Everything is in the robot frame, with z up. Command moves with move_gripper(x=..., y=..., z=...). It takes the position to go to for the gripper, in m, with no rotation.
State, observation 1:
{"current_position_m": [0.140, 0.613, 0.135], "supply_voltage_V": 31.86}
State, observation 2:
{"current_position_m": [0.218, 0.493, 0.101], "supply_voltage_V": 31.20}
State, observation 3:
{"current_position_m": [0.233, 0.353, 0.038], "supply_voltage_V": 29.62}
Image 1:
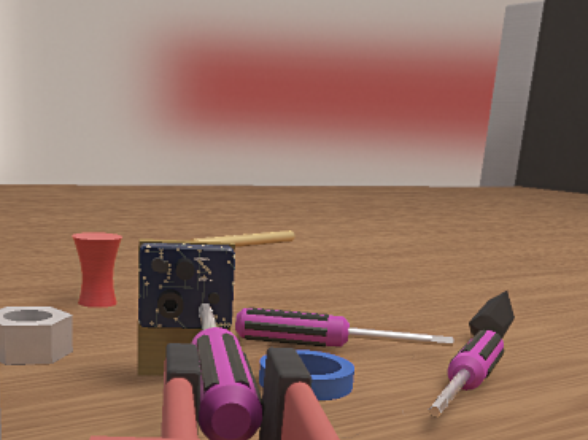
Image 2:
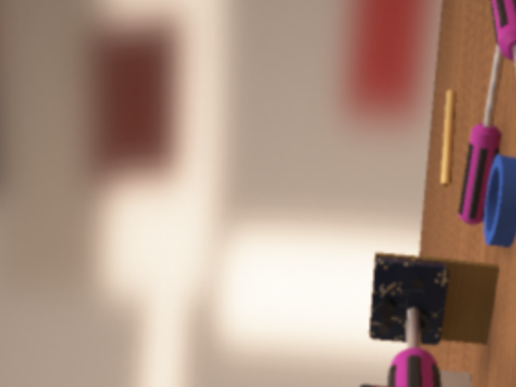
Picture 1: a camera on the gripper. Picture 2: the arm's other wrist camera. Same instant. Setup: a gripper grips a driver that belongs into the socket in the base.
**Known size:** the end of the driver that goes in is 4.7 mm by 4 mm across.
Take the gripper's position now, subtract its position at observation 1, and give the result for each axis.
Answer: [0.093, -0.260, -0.097]

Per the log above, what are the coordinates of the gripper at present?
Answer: [0.233, 0.353, 0.038]

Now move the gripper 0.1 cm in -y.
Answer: move_gripper(x=0.233, y=0.352, z=0.038)
